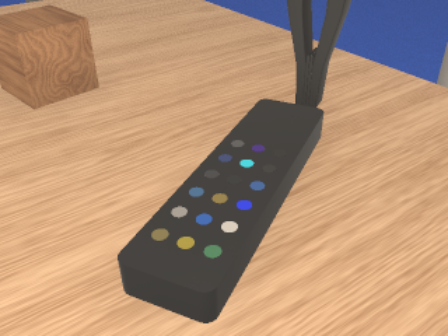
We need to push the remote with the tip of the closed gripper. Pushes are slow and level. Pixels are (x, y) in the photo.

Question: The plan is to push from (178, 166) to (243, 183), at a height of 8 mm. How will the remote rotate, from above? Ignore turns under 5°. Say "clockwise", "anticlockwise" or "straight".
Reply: straight

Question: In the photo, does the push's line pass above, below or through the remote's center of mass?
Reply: Through it

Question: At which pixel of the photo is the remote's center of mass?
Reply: (243, 181)

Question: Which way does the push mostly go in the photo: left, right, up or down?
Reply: right
